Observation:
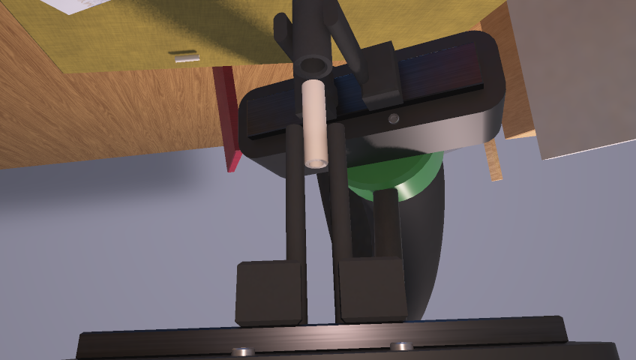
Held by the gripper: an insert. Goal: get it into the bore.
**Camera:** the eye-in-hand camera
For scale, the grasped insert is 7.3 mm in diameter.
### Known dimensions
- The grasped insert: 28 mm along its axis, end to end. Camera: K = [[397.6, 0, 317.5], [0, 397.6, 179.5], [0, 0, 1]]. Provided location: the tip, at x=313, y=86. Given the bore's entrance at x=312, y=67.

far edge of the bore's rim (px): x=312, y=75
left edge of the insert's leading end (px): x=301, y=86
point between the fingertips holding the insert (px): x=315, y=133
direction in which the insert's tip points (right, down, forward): [-0.04, -0.93, 0.36]
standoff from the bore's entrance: 8.7 mm
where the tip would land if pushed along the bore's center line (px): x=312, y=64
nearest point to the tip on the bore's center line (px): x=313, y=89
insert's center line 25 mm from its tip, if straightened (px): x=315, y=155
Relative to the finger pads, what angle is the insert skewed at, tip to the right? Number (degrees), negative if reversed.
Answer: 0
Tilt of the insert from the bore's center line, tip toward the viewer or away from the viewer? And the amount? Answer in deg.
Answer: 0°
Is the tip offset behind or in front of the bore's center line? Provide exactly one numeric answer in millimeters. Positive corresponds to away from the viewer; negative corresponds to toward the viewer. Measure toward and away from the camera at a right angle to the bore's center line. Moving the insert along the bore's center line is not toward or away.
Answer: -1.7
